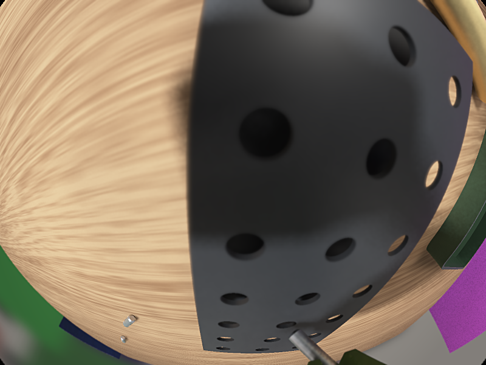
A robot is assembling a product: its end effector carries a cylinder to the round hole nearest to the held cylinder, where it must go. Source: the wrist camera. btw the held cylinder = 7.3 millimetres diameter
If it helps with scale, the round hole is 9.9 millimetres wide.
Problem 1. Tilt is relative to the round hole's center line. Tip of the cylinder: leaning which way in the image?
Left

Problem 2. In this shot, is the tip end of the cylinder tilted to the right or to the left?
It's tilted to the left.
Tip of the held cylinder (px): [293, 332]
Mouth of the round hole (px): [286, 325]
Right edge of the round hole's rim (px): [296, 323]
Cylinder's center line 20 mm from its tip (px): [321, 360]
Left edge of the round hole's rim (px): [276, 326]
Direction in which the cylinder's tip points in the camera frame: [-0.54, -0.37, 0.76]
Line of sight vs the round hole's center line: 71°
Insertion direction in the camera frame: [0.00, -0.44, 0.90]
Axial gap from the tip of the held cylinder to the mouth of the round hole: 5 mm
